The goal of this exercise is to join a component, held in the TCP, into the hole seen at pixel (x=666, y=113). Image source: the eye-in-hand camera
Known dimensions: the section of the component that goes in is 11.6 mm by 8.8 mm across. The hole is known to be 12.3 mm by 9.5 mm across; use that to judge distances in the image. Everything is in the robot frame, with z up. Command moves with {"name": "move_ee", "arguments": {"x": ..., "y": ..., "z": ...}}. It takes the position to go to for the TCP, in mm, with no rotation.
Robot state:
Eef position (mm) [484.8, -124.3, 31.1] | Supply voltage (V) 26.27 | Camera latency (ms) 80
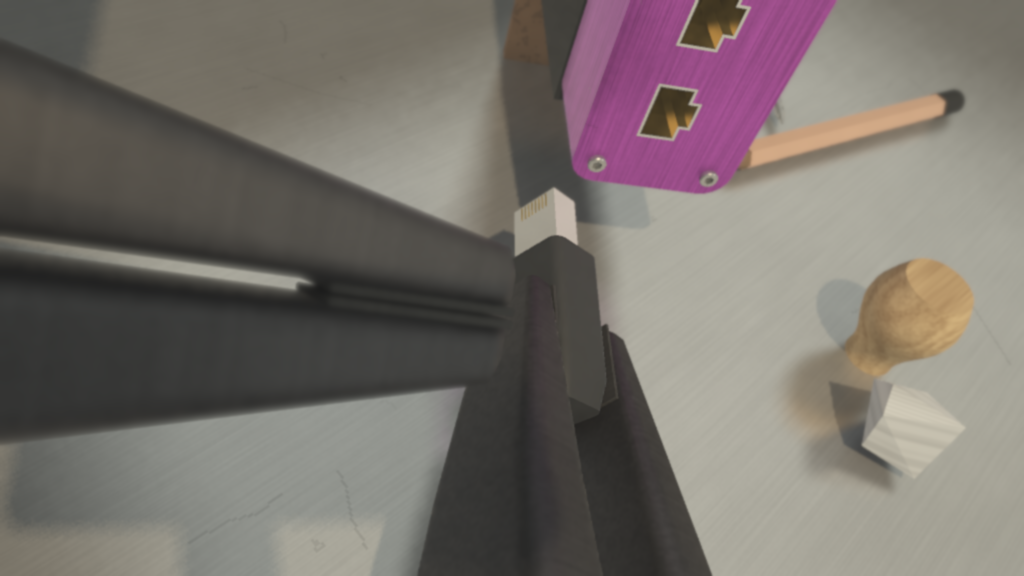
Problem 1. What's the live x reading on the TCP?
484.8
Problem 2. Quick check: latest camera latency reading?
80 ms
